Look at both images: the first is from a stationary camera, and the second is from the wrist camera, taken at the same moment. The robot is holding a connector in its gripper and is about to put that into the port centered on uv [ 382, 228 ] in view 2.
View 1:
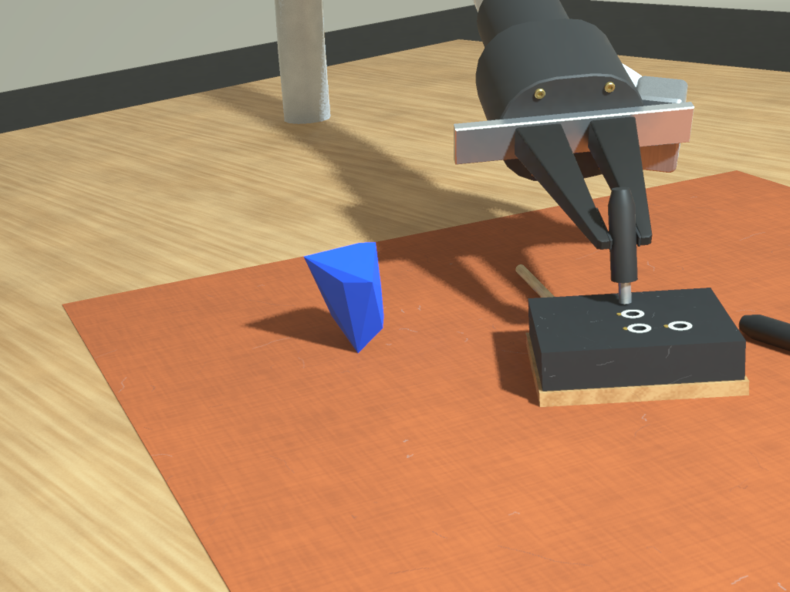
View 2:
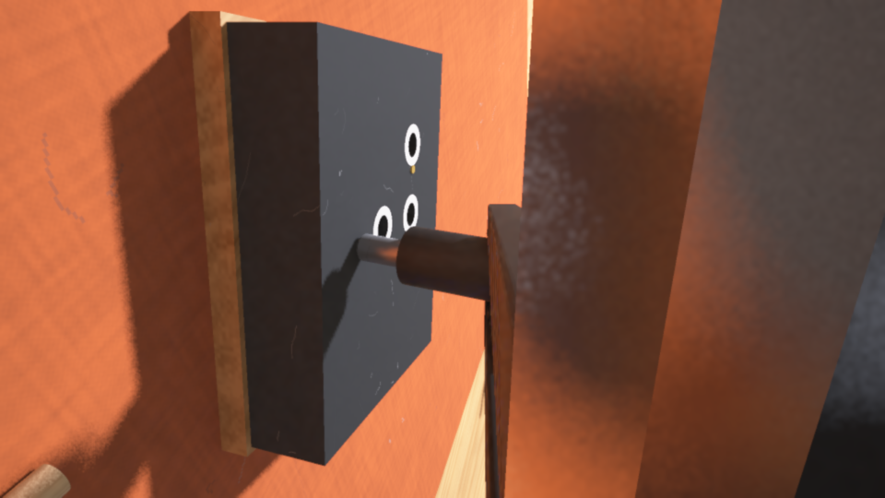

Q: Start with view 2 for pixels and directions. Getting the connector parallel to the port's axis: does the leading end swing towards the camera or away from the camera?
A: towards
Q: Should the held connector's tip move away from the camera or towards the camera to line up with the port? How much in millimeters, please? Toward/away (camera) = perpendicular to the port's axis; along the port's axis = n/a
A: away, 10.7 mm
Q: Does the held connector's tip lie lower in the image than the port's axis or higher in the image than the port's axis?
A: lower
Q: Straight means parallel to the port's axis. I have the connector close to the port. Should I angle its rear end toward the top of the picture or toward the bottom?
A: Top
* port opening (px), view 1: (632, 313)
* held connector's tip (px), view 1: (625, 304)
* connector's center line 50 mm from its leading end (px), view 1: (620, 191)
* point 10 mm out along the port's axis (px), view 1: (632, 291)
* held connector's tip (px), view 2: (361, 246)
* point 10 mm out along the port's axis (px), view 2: (425, 233)
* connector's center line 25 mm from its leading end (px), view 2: (477, 267)
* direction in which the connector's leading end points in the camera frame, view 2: [-0.92, -0.16, 0.37]
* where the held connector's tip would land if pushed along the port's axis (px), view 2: (359, 246)
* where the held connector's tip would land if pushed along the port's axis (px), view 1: (625, 304)
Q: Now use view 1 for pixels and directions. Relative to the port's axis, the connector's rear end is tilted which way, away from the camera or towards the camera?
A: away
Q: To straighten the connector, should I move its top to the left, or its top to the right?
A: Top to the right
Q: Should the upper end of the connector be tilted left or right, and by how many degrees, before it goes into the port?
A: Right, 2 degrees
